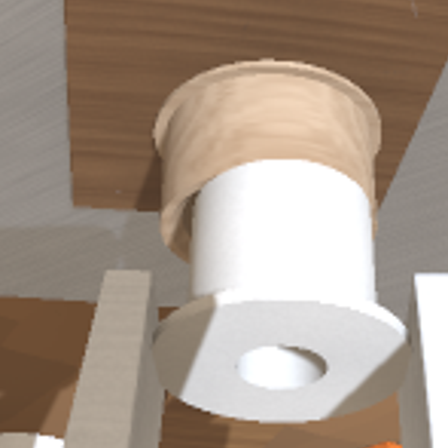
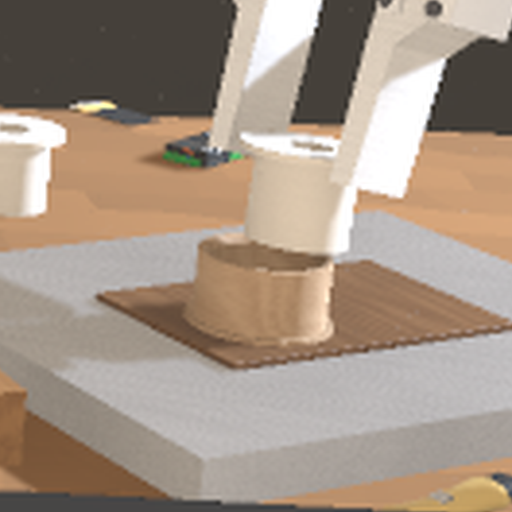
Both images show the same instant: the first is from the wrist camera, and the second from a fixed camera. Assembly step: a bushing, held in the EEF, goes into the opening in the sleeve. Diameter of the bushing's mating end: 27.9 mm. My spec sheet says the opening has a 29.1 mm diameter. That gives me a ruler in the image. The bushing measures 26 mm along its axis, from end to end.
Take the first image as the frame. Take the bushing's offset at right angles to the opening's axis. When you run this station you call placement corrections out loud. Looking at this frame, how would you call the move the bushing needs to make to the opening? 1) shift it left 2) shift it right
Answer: 1

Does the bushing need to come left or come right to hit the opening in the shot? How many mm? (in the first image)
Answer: Left, 2.2 mm
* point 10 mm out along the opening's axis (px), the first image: [269, 284]
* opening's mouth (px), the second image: [265, 252]
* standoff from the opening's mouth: 2.8 mm
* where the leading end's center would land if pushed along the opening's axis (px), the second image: [293, 250]
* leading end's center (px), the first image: [282, 216]

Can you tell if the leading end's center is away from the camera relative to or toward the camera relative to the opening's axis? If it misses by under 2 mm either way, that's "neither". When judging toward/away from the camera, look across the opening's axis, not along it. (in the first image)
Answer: toward

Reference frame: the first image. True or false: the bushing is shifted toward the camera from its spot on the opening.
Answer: True
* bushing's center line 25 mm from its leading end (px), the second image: [308, 151]

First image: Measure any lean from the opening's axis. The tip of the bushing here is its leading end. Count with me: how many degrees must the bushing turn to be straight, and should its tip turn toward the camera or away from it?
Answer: 4.6 degrees, toward the camera.

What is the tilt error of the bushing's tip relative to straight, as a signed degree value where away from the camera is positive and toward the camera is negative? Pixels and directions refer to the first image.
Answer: +4.6°
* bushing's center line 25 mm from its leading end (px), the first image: [281, 358]
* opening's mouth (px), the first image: [268, 230]
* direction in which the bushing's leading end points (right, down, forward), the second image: [-0.11, 0.98, 0.18]
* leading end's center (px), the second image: [294, 240]
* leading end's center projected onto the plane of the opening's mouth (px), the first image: [281, 201]

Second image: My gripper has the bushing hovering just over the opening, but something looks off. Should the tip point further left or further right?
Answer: Further right.

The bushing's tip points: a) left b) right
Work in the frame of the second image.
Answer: a
